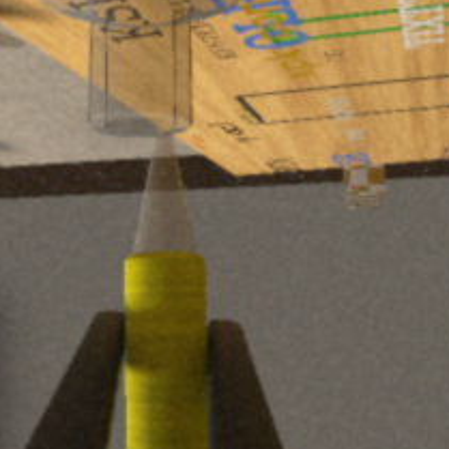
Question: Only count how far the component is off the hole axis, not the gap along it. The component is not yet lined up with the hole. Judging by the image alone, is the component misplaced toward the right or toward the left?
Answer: Toward the right
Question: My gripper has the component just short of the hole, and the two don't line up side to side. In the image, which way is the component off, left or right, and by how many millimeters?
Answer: Right, 4.2 mm
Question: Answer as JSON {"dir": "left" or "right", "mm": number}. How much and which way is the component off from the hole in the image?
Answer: {"dir": "right", "mm": 4.2}
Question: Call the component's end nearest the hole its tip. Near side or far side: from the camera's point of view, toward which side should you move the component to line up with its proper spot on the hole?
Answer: Far side
